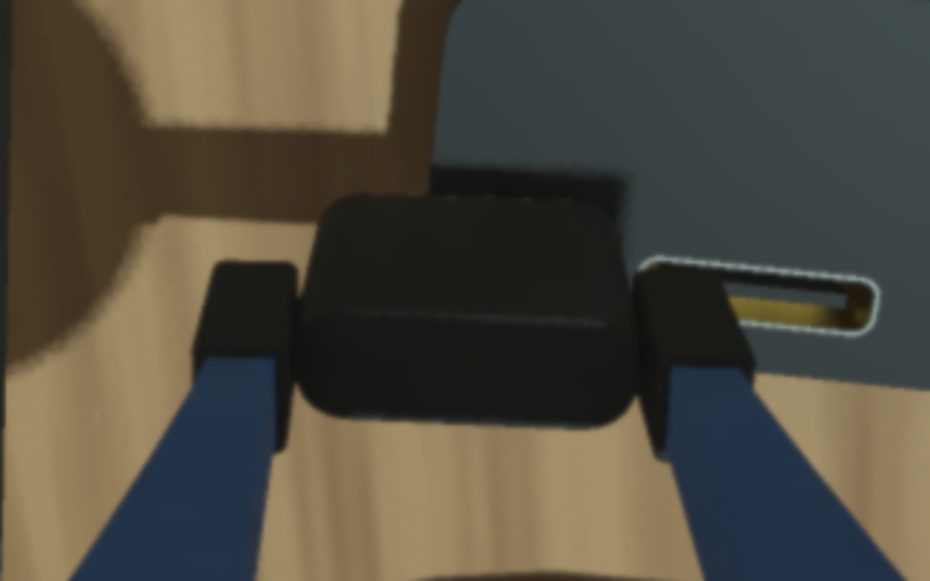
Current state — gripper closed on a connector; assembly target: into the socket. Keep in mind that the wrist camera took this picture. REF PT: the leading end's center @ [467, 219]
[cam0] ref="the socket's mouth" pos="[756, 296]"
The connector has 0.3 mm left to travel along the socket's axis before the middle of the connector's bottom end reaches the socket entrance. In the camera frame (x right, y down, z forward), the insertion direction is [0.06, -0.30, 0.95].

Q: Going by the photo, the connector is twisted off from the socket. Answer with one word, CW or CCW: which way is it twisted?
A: CCW
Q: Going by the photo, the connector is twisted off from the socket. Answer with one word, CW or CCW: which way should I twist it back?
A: CW
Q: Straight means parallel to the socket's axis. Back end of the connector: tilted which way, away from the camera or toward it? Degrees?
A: Toward the camera, 2°
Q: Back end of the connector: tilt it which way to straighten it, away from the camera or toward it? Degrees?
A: Away from the camera, 2°
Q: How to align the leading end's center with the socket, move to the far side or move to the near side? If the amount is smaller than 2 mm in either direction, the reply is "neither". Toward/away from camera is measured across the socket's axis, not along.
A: far side
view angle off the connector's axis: 23°
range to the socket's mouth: 17.2 cm
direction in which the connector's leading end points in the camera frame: [0.07, -0.26, 0.96]
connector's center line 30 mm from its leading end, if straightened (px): [467, 374]
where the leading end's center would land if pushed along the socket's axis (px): [467, 217]
